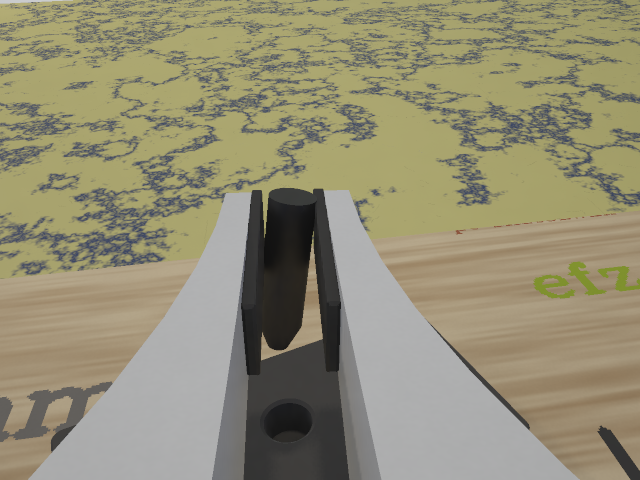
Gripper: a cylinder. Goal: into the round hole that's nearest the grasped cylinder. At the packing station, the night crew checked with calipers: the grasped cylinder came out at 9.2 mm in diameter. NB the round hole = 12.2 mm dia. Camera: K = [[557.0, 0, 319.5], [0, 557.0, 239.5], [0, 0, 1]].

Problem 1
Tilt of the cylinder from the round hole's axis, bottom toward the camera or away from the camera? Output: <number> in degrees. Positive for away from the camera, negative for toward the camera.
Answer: -6

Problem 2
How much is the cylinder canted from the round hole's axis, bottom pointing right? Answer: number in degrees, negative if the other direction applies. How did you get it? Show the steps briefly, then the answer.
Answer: Bottom at (277, 344)
30 mm back along its center line: (291, 215)
If it were straight, that would be at (265, 223)
The difference has a component of 26.6 px right
At about 5.31 px/mm, that's 26.6 / 5.31 = 5.0 mm
Its top leans asin(5.0 / 30) = 10° that way, so its bottom points left
=> -10

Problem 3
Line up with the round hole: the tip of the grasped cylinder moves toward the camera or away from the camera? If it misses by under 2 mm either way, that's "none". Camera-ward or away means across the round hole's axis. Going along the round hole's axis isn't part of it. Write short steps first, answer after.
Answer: Bottom at (277, 344), round hole at (287, 419)
Gap along the axis ≈ 29.0 mm
Pushed straight in, it lands at (287, 433)
Its miss has a component of 13.7 px toward the camera
Scale that way ≈ 3.3 px/mm
Offset = 13.7 / 3.3 = 4.2 mm
=> away

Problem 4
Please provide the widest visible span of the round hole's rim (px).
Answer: 49 px

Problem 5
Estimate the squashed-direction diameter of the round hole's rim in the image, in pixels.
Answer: 39 px

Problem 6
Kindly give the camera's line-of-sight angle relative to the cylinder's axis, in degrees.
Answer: 55°
